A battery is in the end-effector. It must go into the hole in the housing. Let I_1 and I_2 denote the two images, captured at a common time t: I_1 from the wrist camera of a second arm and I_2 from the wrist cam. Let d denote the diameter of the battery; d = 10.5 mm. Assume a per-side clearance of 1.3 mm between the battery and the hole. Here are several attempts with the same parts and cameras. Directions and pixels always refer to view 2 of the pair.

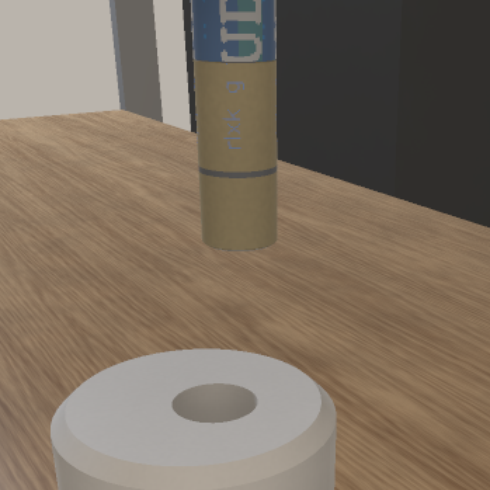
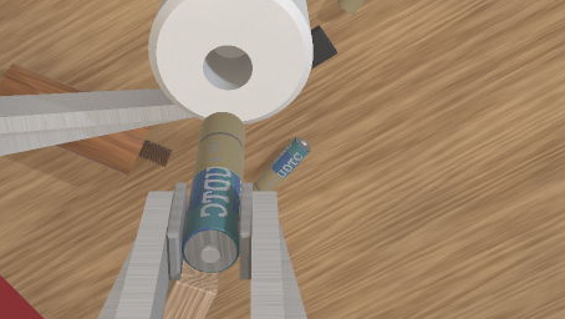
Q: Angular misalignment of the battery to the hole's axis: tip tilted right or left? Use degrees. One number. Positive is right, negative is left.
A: 0
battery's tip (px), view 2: (222,130)
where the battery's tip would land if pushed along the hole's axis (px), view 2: (227,83)
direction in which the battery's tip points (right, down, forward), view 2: [-0.07, -0.45, 0.89]
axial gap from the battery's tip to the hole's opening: 25.4 mm

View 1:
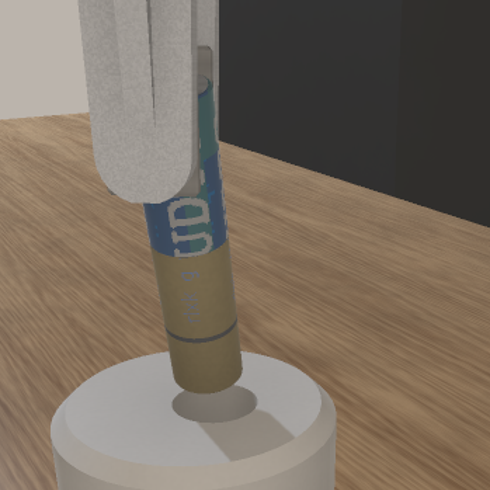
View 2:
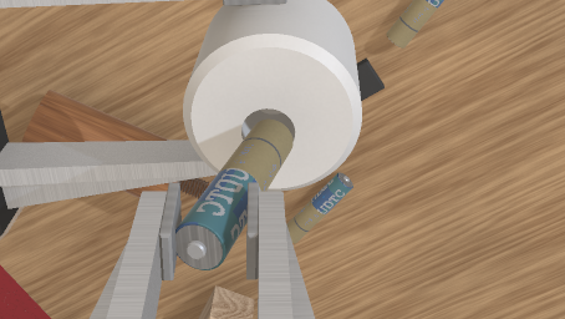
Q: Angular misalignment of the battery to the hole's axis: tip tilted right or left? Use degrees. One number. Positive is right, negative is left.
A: 15
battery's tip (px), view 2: (272,138)
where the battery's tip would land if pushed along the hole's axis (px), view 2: (273,129)
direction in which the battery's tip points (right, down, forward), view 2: [0.25, -0.39, 0.89]
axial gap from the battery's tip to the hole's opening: 4.4 mm

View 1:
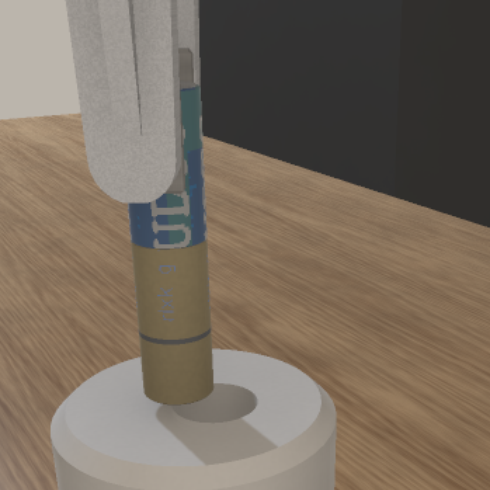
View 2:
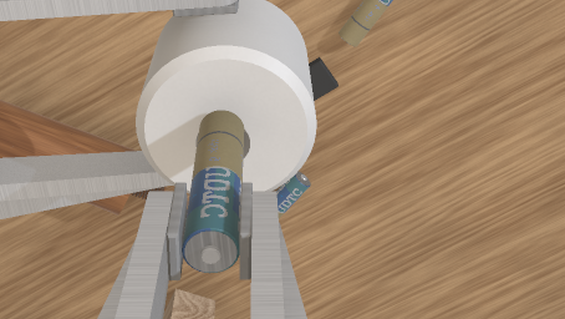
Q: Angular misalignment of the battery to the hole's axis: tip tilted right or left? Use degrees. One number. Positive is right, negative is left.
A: 0
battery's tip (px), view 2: (221,128)
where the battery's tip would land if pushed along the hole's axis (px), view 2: (222,124)
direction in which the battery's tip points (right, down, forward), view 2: [-0.07, -0.46, 0.89]
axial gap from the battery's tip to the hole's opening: 2.0 mm
